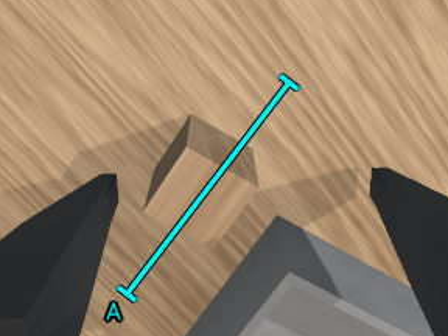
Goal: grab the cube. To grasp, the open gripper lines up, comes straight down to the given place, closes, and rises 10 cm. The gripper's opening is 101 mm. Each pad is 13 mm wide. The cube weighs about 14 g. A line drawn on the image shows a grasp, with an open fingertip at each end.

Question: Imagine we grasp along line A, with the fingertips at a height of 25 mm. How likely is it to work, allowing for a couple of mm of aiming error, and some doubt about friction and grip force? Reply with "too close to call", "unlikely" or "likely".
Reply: likely
